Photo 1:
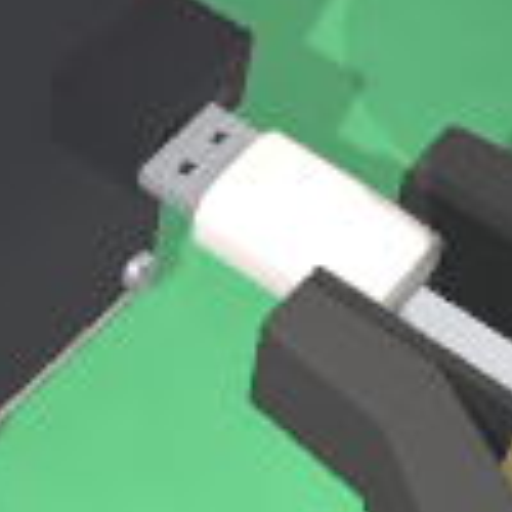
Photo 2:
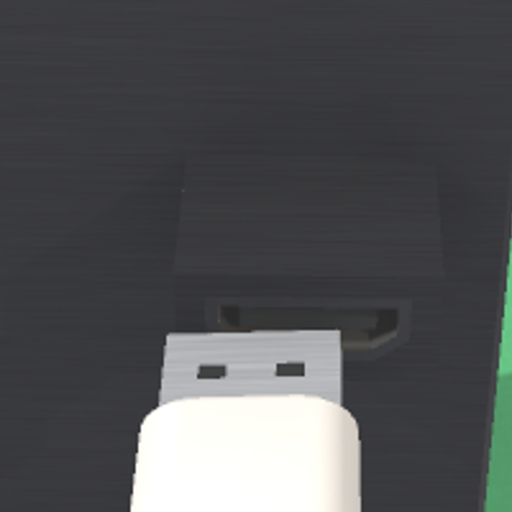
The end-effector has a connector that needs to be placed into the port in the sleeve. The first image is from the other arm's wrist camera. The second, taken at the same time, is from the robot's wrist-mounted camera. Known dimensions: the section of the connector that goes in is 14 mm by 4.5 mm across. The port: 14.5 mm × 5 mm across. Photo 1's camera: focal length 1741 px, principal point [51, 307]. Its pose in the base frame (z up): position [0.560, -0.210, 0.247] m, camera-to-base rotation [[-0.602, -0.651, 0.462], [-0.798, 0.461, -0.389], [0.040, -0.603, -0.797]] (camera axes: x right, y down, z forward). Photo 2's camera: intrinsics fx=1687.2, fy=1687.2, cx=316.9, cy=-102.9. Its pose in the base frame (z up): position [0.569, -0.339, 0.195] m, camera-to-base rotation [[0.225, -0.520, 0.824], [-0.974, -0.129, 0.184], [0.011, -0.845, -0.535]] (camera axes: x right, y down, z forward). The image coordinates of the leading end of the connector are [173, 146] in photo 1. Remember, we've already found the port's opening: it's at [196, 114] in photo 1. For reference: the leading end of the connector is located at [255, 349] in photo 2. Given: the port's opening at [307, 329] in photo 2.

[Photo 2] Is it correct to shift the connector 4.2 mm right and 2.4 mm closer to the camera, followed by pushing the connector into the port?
No. Roll the connector 4° clockwise, as seen from its back end. Then make that move, and push it straight in.
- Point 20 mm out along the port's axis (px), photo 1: [330, 198]
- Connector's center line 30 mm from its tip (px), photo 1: [377, 277]
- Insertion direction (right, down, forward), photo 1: [-0.76, -0.54, 0.37]
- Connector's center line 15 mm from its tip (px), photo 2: [247, 503]
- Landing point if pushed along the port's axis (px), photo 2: [255, 347]
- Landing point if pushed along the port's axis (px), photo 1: [172, 146]
